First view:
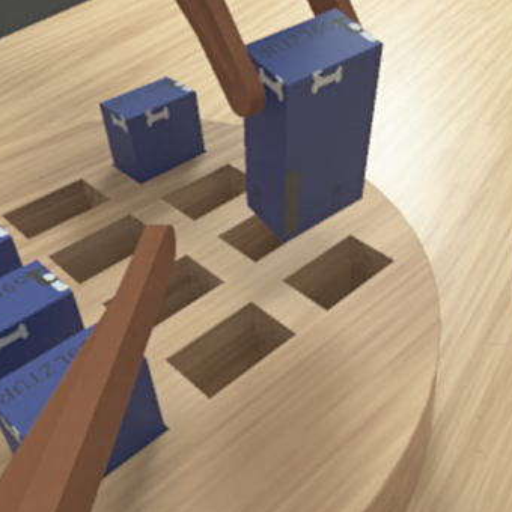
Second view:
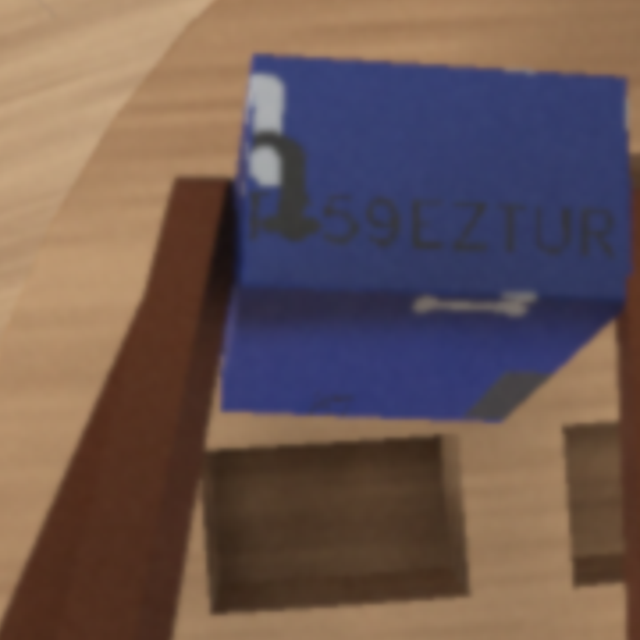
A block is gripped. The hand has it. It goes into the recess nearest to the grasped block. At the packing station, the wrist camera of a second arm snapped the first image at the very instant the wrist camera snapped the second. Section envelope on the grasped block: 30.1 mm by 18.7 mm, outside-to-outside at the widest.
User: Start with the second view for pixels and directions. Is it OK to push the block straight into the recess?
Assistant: No. Tilt the block's upper end 3.9° left and 11.6° toward the bottom of the picture, pivoting on its leading end. Roll it 5.9° counterclockwise, as seen from its upper end. Shift the block 5 mm left and 10 mm toward the top of the picture. Then slide it straight in.
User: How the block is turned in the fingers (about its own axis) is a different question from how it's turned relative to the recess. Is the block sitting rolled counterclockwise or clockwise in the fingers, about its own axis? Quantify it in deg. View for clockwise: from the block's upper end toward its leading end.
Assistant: 1.5° counterclockwise
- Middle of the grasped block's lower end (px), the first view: (305, 202)
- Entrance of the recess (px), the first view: (339, 270)
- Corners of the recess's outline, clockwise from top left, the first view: (281, 280), (350, 234), (395, 260), (327, 311)
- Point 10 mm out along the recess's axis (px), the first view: (339, 246)
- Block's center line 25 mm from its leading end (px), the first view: (308, 142)
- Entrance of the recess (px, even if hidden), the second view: (316, 254)
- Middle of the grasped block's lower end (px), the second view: (363, 332)
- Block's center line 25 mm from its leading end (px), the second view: (391, 277)
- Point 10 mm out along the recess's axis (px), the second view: (317, 250)
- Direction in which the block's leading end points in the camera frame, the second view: [-0.16, 0.31, 0.94]
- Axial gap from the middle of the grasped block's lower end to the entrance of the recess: 24 mm
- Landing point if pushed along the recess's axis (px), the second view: (355, 334)
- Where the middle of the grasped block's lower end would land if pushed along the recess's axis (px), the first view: (308, 262)
